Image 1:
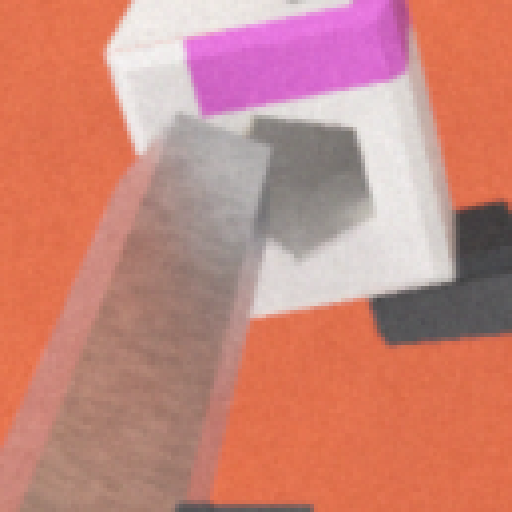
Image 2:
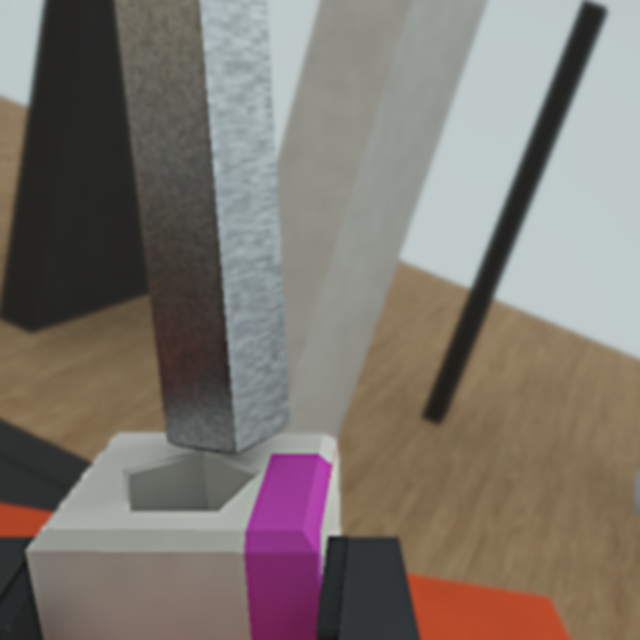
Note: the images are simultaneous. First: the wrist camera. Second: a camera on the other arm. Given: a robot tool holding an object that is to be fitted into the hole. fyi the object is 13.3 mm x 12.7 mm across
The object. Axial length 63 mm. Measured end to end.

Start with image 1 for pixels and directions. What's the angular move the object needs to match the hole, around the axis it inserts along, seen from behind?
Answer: 16 degrees counterclockwise
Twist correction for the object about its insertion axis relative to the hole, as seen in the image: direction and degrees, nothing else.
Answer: counterclockwise 16°
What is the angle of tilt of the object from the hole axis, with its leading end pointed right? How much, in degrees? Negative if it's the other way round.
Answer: 0
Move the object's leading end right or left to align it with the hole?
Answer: Right
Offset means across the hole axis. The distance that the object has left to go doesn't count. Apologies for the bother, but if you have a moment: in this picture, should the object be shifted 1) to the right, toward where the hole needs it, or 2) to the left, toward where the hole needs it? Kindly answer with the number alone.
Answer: 1
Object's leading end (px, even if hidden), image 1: (204, 182)
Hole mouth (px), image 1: (301, 186)
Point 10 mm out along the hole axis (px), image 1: (291, 237)
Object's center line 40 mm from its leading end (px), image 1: (119, 444)
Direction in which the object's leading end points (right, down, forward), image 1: [-0.01, -0.46, 0.89]
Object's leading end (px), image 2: (227, 433)
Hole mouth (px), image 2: (186, 481)
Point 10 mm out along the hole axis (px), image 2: (177, 392)
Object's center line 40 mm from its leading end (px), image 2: (193, 41)
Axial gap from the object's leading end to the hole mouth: 2.0 mm
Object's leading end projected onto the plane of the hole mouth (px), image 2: (229, 449)
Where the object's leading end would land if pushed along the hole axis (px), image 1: (207, 172)
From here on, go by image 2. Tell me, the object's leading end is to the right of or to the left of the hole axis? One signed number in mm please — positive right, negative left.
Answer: 4.7
